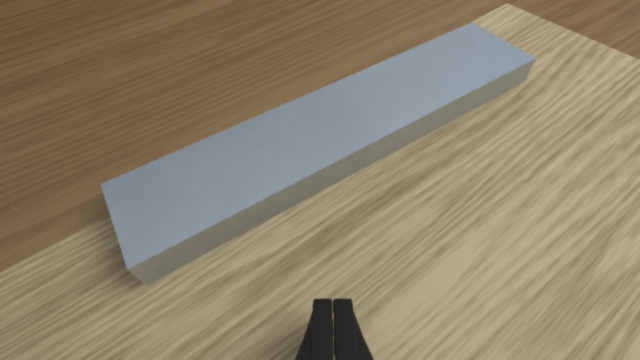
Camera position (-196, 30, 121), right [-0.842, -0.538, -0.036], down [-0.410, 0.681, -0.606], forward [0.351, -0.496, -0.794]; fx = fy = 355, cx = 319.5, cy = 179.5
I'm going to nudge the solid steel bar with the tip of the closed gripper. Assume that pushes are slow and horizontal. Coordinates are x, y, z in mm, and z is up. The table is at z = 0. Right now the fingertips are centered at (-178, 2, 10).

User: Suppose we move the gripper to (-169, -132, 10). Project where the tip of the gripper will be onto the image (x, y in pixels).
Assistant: (457, 73)

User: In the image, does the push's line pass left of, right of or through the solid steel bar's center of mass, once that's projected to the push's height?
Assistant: Right of it

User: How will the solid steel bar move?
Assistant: It slides, and turns counterclockwise by about 10° (seen from above).
